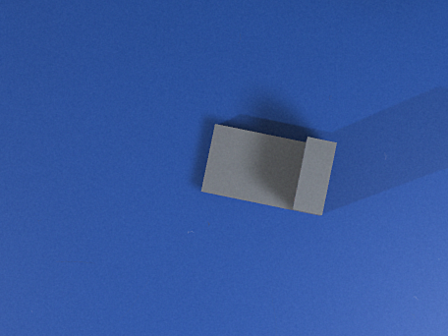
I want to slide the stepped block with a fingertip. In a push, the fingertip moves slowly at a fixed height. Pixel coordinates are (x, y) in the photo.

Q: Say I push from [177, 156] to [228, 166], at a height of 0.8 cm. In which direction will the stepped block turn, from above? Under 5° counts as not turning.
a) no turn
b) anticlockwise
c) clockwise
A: a
